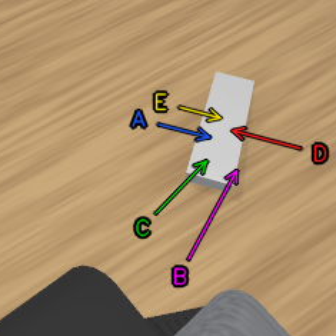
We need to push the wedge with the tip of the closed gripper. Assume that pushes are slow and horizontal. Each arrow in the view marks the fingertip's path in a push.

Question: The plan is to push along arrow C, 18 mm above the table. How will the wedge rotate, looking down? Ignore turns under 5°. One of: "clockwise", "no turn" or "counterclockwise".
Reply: no turn
